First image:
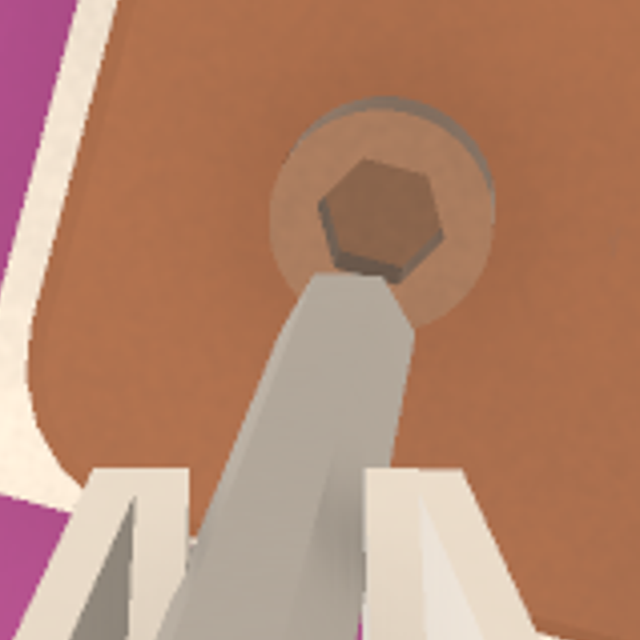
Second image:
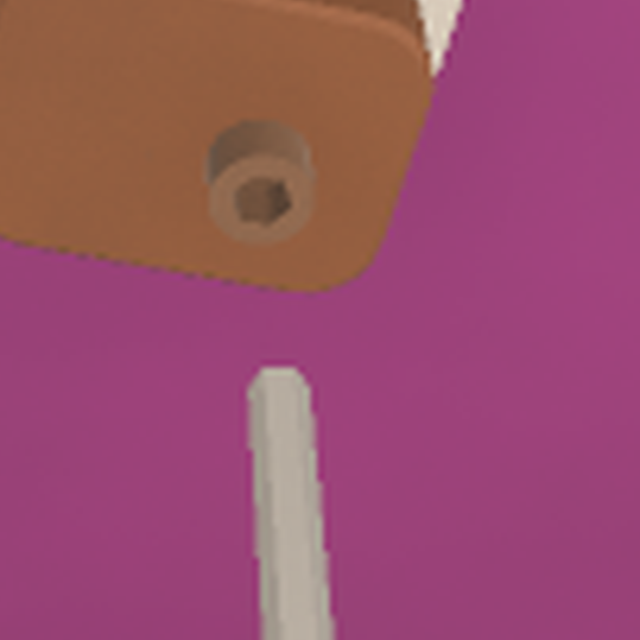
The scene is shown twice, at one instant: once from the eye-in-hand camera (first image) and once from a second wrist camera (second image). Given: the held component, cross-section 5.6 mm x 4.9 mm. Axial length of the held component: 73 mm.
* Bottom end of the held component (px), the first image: (347, 331)
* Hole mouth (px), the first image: (380, 221)
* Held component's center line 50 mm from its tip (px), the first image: (275, 572)
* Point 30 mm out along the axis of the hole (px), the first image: (355, 307)
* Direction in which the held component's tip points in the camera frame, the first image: [0.05, -0.01, 1.00]
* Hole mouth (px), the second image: (261, 200)
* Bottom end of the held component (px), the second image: (278, 385)
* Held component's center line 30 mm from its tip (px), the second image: (296, 618)
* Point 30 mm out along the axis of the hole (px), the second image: (275, 385)
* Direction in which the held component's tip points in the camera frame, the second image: [-0.06, -0.67, 0.74]
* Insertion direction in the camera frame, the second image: [-0.06, -0.67, 0.74]
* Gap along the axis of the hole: 31.1 mm
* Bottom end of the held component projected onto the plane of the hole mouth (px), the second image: (264, 193)
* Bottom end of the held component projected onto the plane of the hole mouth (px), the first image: (375, 239)
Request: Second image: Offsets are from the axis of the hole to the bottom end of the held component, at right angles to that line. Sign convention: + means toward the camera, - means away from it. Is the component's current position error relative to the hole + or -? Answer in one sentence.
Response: The error is +.
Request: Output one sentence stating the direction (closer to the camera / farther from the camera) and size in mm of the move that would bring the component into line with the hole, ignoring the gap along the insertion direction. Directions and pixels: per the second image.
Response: Move it 0.9 mm farther from the camera.
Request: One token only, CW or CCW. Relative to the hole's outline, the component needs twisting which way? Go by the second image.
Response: CW
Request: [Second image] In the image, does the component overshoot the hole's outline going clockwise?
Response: No.
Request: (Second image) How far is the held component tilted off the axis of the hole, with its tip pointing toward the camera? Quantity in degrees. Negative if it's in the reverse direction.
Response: 0
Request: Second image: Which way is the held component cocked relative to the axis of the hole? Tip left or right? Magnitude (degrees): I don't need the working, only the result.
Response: 0°
